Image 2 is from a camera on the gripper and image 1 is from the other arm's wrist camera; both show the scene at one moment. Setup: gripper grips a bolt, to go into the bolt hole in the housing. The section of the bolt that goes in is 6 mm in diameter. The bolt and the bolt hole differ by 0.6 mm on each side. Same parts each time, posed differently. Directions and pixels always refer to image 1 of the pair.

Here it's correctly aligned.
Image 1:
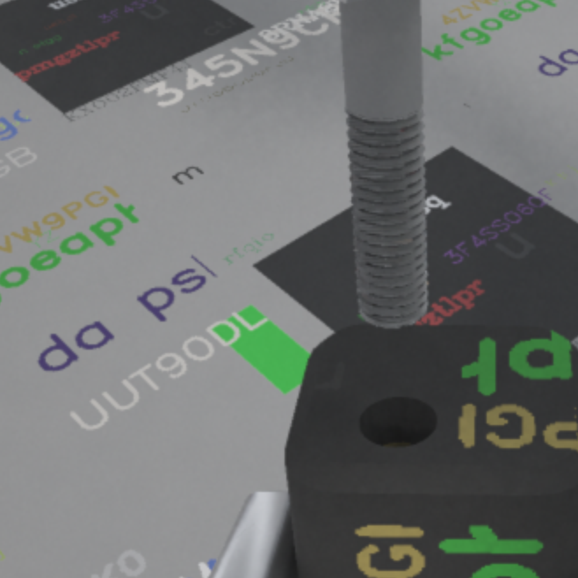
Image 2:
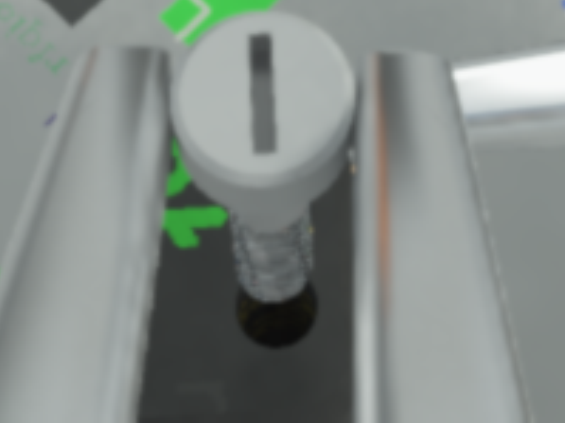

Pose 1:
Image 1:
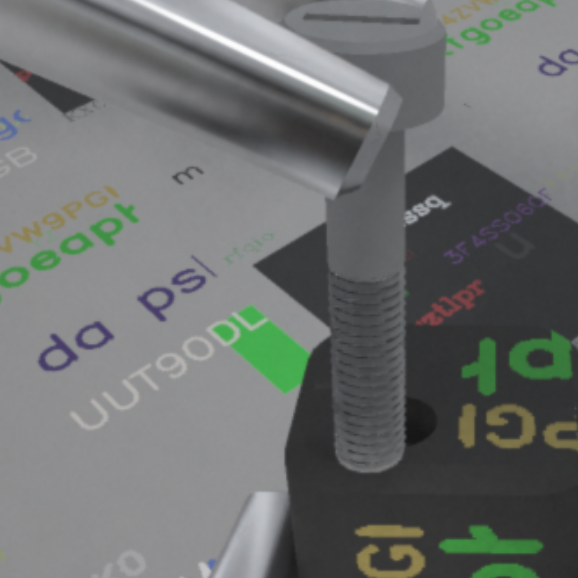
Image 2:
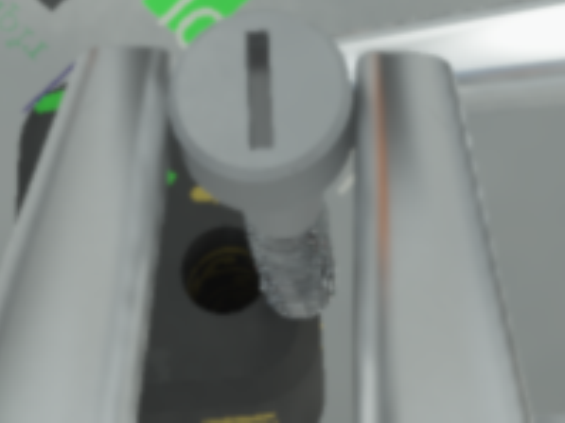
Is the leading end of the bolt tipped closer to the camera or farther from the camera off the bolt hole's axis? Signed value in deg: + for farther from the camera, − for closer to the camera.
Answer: -2
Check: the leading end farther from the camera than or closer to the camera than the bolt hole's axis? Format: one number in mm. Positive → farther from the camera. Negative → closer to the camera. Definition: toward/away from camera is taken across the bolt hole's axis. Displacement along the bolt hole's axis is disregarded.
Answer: -5.8
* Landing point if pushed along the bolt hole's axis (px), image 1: [371, 466]
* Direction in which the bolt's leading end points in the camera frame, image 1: [-0.05, 0.86, 0.50]

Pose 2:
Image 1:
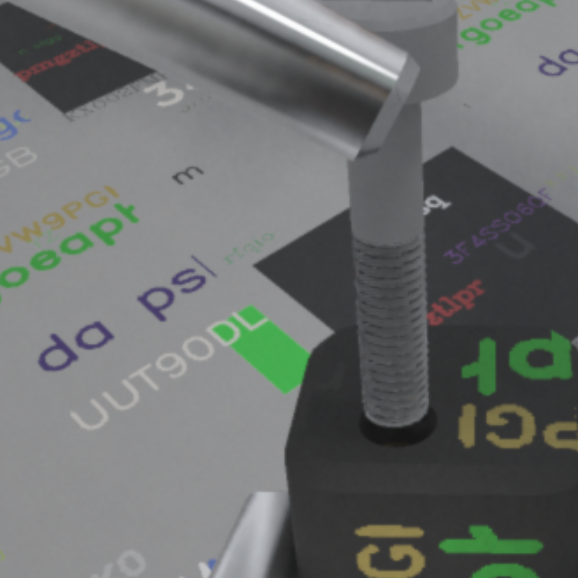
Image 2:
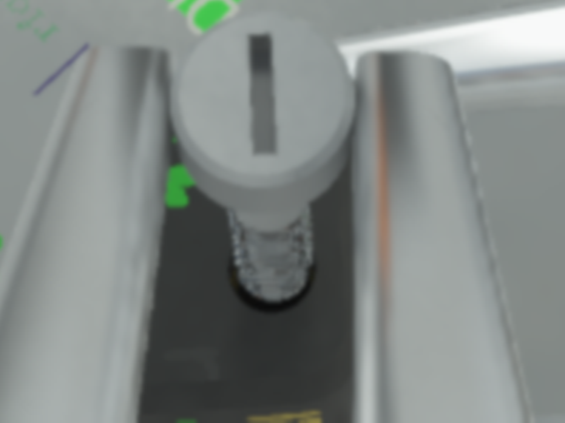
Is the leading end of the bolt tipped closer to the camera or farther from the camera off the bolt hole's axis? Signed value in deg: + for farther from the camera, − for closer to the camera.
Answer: 0
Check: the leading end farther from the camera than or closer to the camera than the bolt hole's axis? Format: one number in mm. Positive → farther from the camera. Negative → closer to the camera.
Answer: -0.2
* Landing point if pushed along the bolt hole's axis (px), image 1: [396, 422]
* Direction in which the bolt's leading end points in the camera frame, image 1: [-0.02, 0.85, 0.53]

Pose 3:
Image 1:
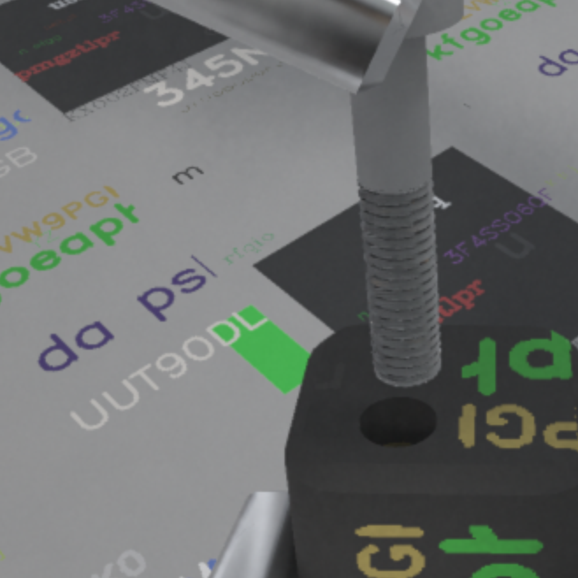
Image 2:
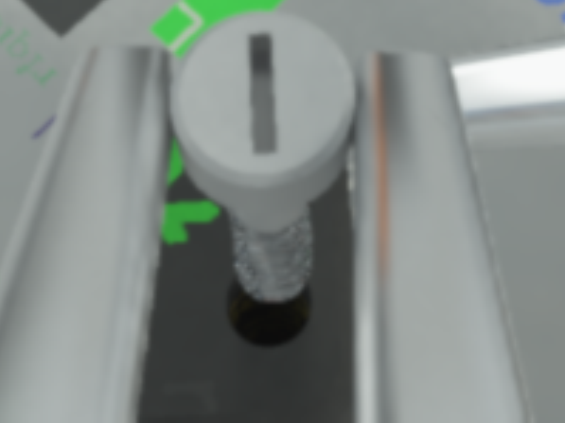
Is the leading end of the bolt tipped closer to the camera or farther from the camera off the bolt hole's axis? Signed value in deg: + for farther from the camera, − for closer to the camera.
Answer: 0
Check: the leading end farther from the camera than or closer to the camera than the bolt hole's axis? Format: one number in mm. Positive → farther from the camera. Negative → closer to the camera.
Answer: -0.7
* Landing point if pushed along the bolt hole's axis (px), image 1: [409, 425]
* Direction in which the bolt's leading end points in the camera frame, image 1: [0.01, 0.85, 0.53]

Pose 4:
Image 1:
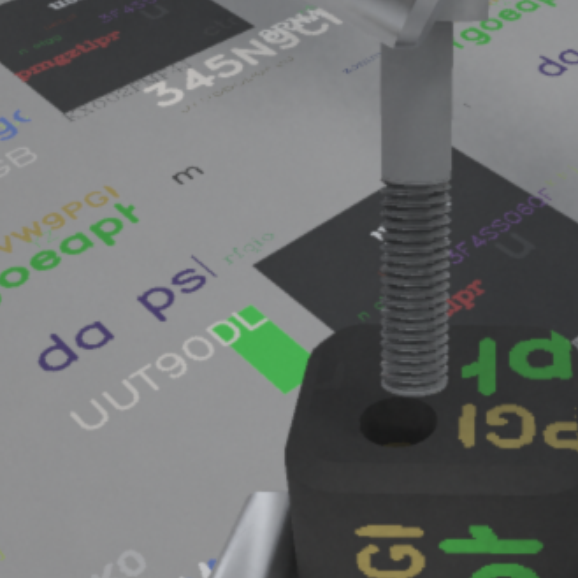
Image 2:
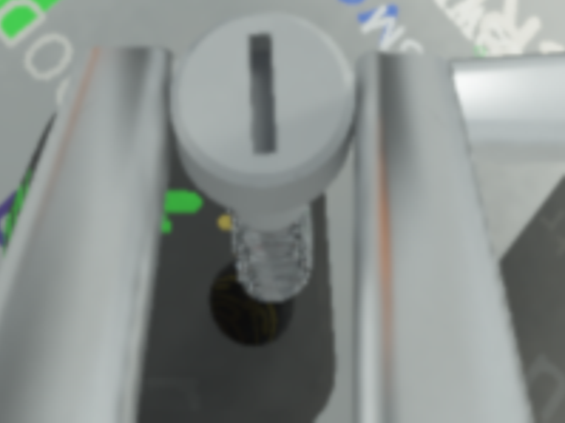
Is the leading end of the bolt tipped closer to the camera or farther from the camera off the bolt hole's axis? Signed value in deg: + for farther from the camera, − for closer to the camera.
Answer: -16
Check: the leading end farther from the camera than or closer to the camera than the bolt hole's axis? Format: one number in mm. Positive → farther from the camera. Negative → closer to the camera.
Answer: -0.8
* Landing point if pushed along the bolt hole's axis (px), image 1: [415, 426]
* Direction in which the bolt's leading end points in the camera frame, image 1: [-0.03, 0.96, 0.28]
